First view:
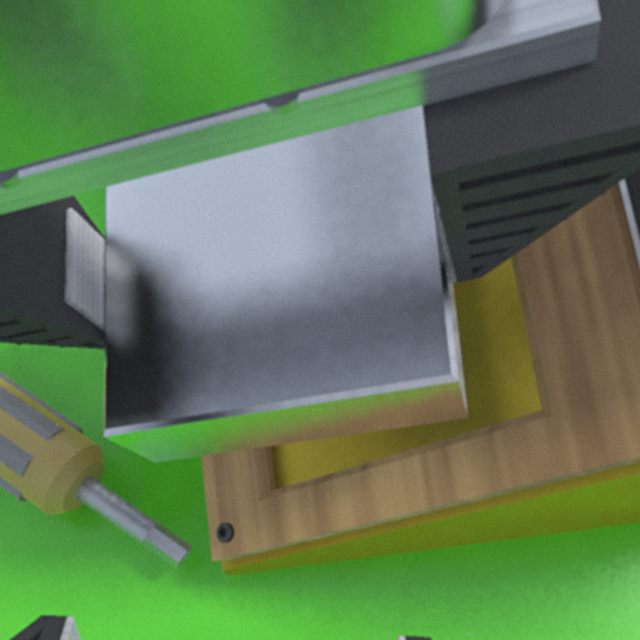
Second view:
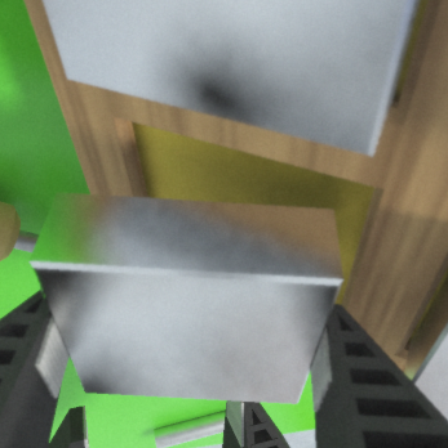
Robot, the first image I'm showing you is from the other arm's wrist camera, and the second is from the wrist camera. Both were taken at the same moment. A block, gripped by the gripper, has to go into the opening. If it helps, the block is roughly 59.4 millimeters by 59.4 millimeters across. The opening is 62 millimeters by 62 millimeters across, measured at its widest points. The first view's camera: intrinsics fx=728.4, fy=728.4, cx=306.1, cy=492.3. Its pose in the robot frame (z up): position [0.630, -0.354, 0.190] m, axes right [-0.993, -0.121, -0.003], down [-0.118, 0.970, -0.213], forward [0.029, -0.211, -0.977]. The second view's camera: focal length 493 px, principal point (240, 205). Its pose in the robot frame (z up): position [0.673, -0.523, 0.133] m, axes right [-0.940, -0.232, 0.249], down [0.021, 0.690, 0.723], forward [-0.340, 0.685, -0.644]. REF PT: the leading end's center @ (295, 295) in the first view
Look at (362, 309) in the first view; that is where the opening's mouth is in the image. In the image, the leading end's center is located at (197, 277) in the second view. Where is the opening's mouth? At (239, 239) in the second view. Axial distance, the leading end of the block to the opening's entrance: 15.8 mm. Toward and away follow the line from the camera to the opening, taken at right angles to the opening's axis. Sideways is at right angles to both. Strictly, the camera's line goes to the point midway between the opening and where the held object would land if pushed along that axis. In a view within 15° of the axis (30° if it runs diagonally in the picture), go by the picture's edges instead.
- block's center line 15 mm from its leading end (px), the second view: (191, 329)
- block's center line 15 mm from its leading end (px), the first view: (269, 255)
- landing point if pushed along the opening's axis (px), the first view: (340, 318)
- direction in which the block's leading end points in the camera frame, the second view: [0.03, -0.73, 0.69]
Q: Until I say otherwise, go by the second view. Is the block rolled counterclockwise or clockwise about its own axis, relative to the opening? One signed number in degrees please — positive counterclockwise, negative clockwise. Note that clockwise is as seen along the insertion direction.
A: -3
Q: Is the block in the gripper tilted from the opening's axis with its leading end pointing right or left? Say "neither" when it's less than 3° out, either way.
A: left
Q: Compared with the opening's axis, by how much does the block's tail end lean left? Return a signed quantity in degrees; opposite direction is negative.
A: -19
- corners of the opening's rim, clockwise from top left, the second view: (121, 124), (372, 193), (333, 330), (155, 268)
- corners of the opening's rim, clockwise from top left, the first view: (235, 238), (475, 101), (538, 407), (264, 490)
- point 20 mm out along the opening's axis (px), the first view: (304, 277)
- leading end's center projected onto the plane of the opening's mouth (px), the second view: (221, 233)
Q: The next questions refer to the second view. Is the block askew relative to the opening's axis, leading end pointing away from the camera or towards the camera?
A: away
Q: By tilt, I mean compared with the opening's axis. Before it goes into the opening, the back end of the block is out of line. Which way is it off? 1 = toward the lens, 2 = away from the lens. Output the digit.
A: 1
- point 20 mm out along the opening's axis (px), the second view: (209, 297)
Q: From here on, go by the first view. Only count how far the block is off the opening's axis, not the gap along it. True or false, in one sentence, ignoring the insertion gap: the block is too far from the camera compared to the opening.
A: True, it is too far from the camera.
